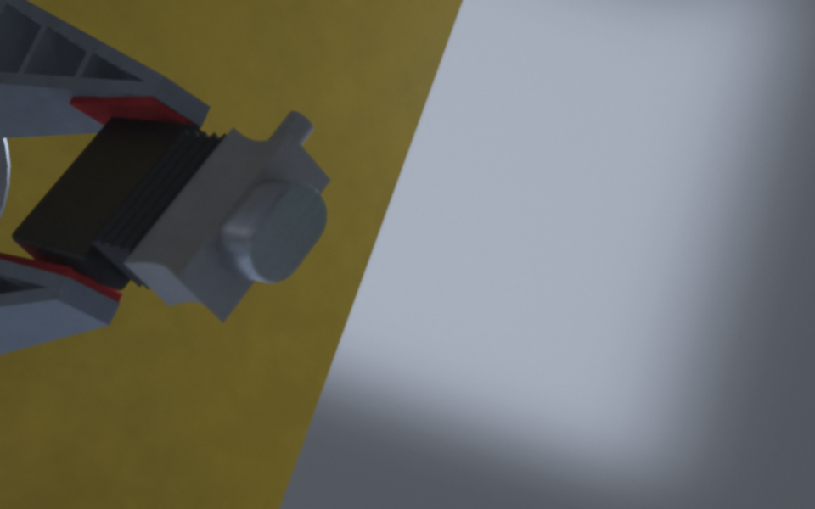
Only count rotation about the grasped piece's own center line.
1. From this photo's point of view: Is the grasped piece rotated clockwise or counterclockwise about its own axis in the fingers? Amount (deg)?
Clockwise, 14 degrees
